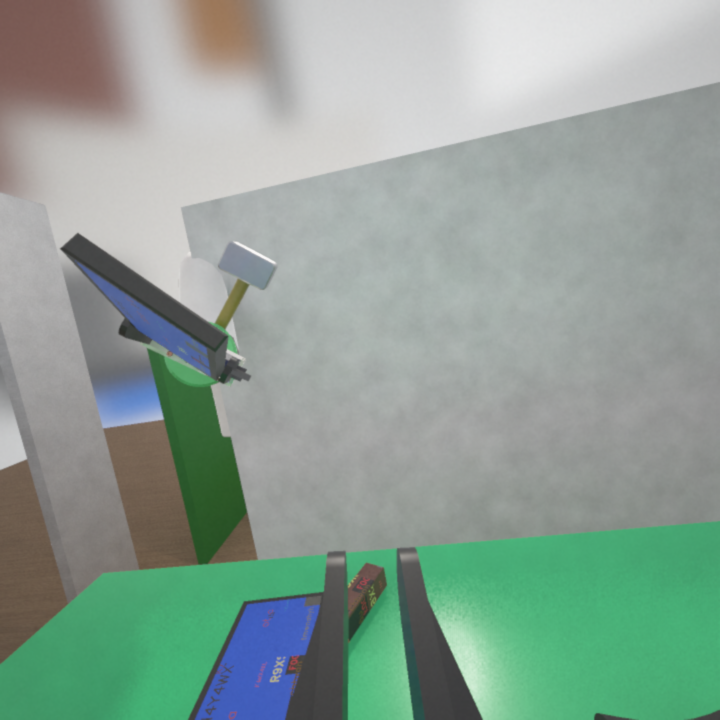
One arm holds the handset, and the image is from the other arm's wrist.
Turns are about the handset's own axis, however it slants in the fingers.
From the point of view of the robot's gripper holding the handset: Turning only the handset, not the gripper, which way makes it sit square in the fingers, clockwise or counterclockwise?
clockwise
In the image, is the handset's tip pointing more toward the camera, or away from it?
toward
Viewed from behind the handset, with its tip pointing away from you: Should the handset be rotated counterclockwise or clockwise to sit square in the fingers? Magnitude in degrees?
clockwise, 8°
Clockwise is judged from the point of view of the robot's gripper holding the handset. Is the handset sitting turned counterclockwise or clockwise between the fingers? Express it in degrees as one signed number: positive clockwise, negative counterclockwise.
-8
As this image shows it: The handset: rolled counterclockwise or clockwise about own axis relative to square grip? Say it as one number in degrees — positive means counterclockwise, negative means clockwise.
-8
